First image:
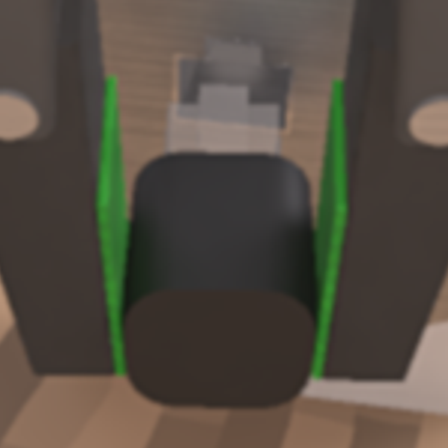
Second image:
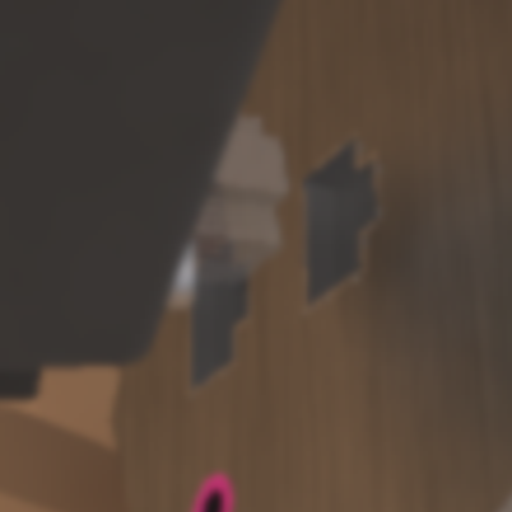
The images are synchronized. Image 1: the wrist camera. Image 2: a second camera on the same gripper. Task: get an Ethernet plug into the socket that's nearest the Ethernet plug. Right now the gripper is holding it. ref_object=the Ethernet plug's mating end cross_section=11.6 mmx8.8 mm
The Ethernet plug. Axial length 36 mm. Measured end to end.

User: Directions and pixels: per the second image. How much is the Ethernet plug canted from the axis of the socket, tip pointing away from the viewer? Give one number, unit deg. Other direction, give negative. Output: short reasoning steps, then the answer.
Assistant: If it were straight, the Ethernet plug would be seen about 63° from end-on
It's seen about 61° from end-on
Its tail end leans 63 - 61 = 2° toward the viewer, so its tip points away from the viewer
Answer: 2
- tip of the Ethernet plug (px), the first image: x=223, y=130
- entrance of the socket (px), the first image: x=232, y=93
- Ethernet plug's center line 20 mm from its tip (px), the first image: x=220, y=241
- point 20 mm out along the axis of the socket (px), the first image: x=204, y=185
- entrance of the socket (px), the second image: x=331, y=222
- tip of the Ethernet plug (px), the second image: x=251, y=202
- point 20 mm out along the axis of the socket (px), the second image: x=115, y=151
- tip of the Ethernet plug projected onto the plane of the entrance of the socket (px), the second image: x=326, y=226
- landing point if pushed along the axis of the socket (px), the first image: x=232, y=99
